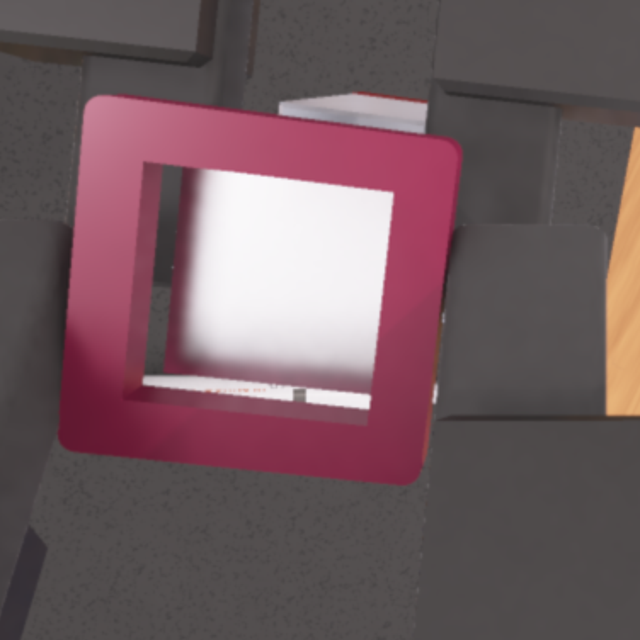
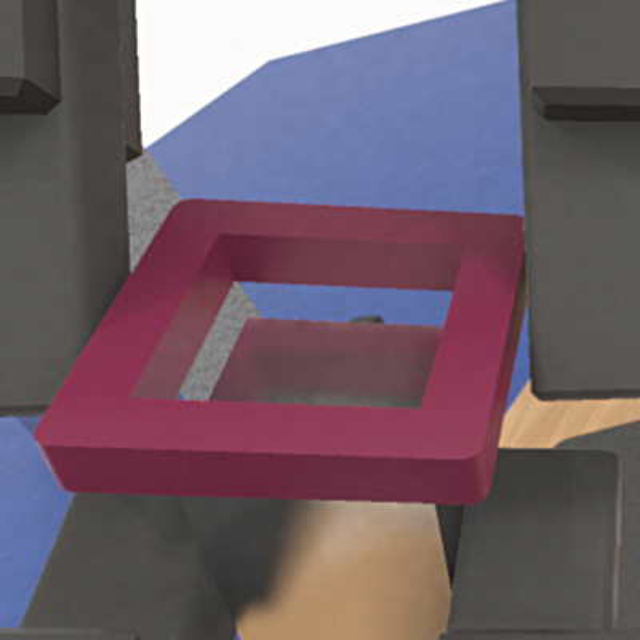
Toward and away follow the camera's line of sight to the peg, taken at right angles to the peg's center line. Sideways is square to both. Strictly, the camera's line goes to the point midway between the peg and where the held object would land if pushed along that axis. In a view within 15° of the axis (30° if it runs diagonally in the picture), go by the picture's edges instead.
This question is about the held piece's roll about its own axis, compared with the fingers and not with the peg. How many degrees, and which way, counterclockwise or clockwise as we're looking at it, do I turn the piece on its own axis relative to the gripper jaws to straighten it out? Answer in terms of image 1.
7 degrees counterclockwise
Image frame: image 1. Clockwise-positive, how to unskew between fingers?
-7°
